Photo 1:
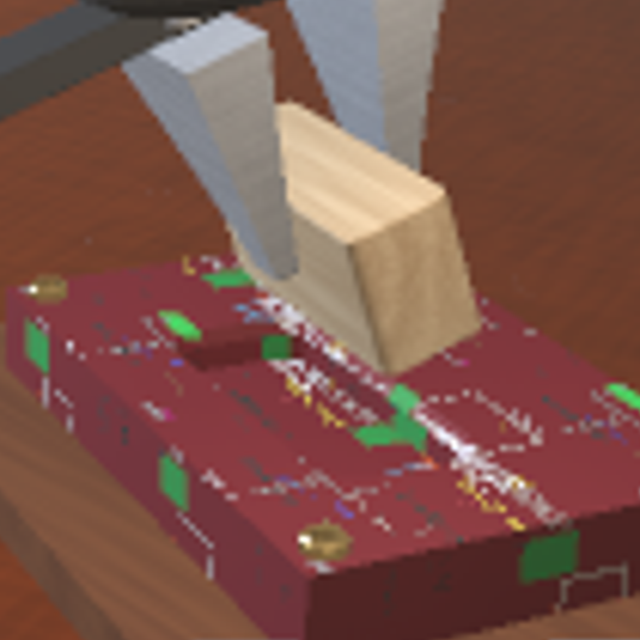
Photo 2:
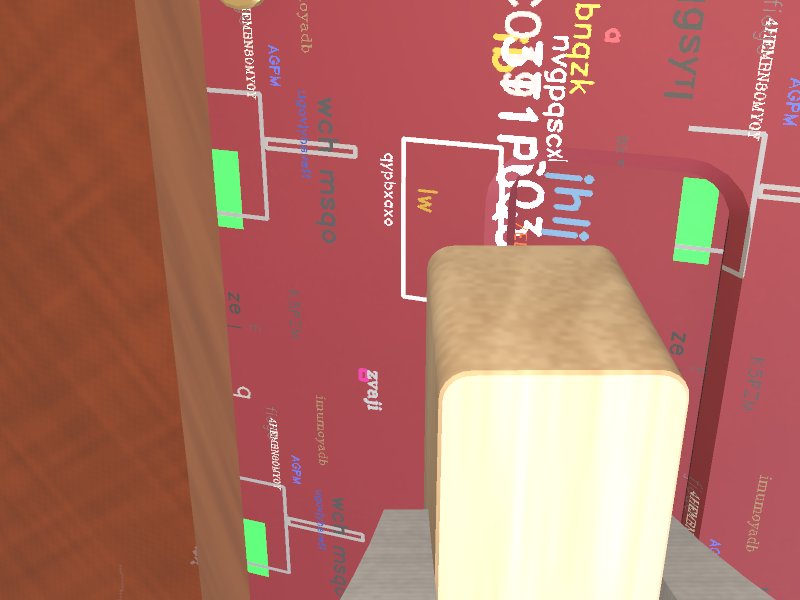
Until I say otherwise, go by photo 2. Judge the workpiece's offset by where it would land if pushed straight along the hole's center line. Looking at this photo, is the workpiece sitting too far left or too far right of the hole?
It's sitting too far left.
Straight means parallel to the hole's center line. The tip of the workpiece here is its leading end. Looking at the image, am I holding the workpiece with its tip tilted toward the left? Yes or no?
Yes
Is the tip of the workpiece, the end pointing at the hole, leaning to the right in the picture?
No
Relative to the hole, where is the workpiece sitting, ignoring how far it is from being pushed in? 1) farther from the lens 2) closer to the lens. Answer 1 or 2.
1
